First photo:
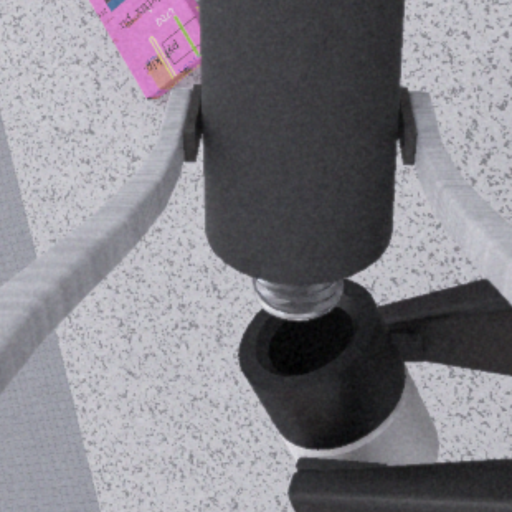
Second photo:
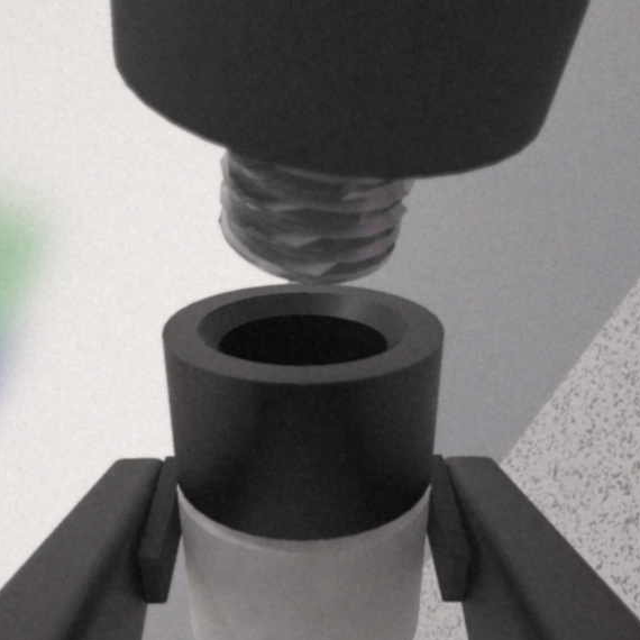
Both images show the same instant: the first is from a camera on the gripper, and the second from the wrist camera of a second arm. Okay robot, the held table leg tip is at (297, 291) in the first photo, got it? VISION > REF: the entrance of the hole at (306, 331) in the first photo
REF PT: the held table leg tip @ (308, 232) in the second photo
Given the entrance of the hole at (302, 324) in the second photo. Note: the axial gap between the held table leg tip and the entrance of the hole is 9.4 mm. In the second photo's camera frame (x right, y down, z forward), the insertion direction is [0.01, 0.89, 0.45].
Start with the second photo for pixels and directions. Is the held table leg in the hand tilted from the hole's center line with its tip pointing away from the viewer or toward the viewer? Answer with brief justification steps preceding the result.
If it were straight, the held table leg would be seen about 77° from end-on
It's seen about 56° from end-on
Its tail end leans 77 - 56 = 21° toward the viewer, so its tip points away from the viewer
Answer: Away
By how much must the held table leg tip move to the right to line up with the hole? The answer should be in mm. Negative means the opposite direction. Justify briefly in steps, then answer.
Tip at (308, 232), hole at (302, 324)
Gap along the axis ≈ 9.4 mm
Pushed straight in, it lands at (308, 332)
Its miss has a component of 5.5 px to the right
Scale that way ≈ 10.47 px/mm
Offset = 5.5 / 10.47 = 0.5 mm
Answer: -0.5
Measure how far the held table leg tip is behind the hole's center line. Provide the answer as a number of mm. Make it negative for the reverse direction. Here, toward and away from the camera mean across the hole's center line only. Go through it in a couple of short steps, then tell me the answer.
The second photo: tip at (308, 232), hole at (302, 324)
The first photo: tip at (297, 291), hole at (306, 331)
Let g be the gap along the axis, d the offset away from the second photo's camera, and s the offset to the right in the second photo
s ≈ 0.5 mm
In the second photo it looks 8.1 mm out along the axis: 0.94 g + 0.35 d = 8.1
In the first photo it looks 2.0 mm across the axis (right is positive): -0.79 d + 0.62 s = 2.0
Solving: g = 9.4 mm, d = -2.1 mm
Answer: -2.1
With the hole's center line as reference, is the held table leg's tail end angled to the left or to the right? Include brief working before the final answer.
Tip at (308, 232)
10 mm back along its center line: (324, 123)
If it were straight, that would be at (308, 109)
The difference has a component of 16.2 px to the right
At about 12.57 px/mm, that's 16.2 / 12.57 = 1.3 mm
Its tail end leans asin(1.3 / 10) = 7° that way, so its tip points to the left
Answer: Right
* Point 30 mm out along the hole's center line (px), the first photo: (238, 205)
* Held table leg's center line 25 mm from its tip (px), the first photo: (299, 171)
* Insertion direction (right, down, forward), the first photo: [0.38, 0.80, 0.46]
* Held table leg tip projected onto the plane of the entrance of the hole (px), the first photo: (317, 328)
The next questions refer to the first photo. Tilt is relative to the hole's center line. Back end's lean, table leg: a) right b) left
a
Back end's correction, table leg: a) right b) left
b
